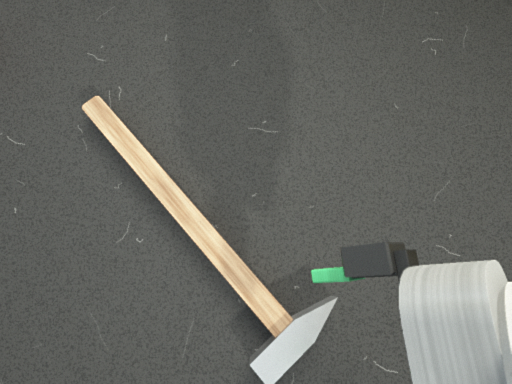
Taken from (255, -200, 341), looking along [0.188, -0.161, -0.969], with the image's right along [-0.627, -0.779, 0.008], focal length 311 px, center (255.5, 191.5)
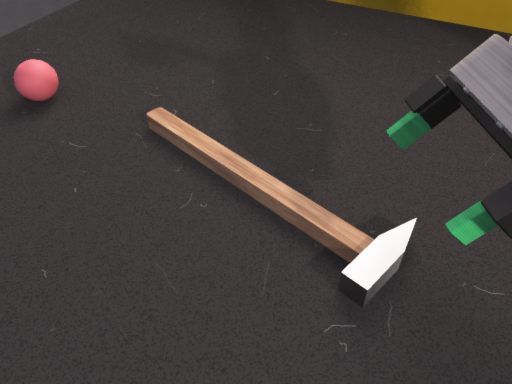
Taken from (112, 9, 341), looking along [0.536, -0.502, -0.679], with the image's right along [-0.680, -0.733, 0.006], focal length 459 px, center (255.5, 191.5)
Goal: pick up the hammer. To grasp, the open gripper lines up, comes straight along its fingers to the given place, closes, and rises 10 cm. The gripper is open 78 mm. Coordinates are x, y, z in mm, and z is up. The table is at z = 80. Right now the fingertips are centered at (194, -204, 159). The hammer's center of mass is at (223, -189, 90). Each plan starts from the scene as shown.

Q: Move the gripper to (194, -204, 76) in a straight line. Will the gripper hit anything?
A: Yes

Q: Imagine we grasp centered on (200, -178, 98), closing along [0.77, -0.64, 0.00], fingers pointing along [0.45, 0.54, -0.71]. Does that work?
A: No
